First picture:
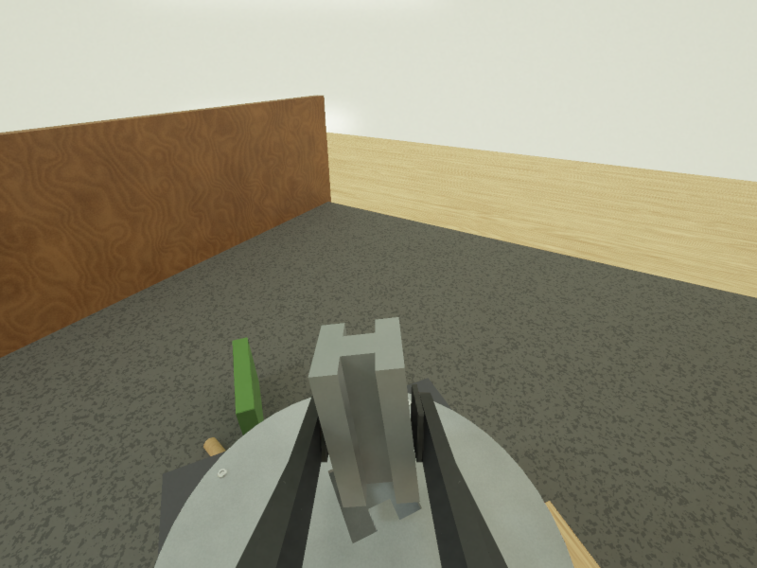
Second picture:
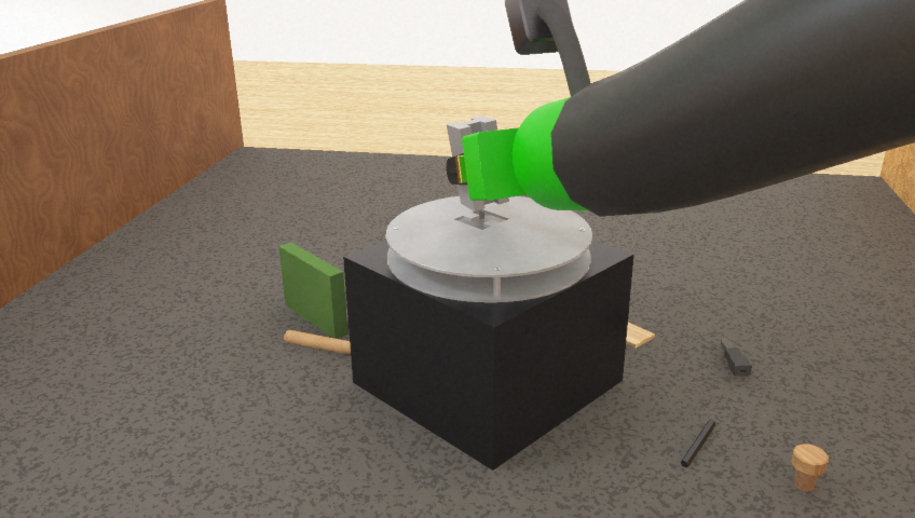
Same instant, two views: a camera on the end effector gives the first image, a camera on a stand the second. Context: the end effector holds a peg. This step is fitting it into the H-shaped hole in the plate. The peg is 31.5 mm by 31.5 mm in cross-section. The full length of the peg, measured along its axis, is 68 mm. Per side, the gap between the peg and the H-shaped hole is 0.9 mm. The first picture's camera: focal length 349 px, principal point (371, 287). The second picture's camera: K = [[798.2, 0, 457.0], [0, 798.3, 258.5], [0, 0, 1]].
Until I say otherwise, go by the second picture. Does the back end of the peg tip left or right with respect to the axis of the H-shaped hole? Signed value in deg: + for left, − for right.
10

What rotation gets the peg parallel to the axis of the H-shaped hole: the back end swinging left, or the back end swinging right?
Right

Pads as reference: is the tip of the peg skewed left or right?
Right

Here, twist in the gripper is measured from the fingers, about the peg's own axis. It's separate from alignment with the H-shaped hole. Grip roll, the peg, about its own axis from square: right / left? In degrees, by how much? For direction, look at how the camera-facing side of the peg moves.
0 degrees

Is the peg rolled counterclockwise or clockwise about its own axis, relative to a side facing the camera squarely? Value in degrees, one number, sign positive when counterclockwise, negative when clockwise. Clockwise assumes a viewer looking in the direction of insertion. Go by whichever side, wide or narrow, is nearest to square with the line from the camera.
20

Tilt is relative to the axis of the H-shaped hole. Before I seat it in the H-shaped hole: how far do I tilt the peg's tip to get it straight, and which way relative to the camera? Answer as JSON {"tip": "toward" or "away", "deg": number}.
{"tip": "away", "deg": 4}

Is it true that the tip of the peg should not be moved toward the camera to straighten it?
Yes

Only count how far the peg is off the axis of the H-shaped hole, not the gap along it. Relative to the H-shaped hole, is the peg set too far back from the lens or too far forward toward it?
Too far back from the lens, 2.7 mm.

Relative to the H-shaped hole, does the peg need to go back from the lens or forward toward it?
Forward toward the lens, 2.7 mm.

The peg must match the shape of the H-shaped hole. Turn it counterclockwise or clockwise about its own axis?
Counterclockwise
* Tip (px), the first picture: (380, 469)
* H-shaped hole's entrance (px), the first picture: (373, 488)
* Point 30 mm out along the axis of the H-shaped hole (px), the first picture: (373, 451)
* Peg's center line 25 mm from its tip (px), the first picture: (373, 429)
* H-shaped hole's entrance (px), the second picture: (481, 219)
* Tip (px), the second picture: (484, 202)
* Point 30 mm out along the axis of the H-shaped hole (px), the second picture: (481, 185)
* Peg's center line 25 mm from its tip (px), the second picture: (479, 173)
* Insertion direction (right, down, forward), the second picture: [0.01, 0.91, 0.42]
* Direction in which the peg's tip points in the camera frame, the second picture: [0.18, 0.92, 0.35]
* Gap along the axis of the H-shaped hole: 13.7 mm
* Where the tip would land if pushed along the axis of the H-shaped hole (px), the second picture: (484, 217)
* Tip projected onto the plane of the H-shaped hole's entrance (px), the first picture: (380, 485)

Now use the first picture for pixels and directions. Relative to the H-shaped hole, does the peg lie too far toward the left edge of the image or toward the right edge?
It lies too far toward the right edge.

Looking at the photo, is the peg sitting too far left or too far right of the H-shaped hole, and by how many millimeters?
Too far right, 3.4 mm
